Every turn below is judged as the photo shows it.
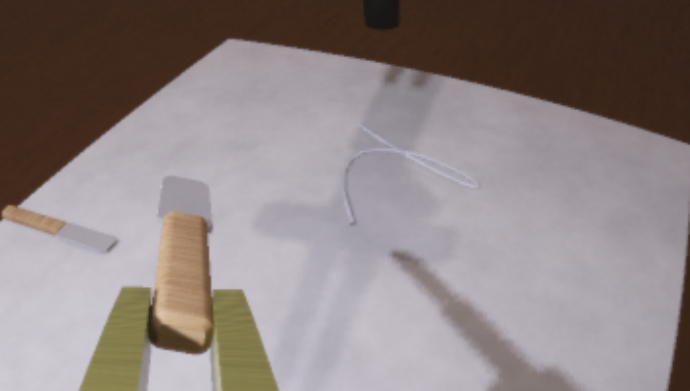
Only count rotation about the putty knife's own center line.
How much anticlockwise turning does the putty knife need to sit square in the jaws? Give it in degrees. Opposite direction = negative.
9.5
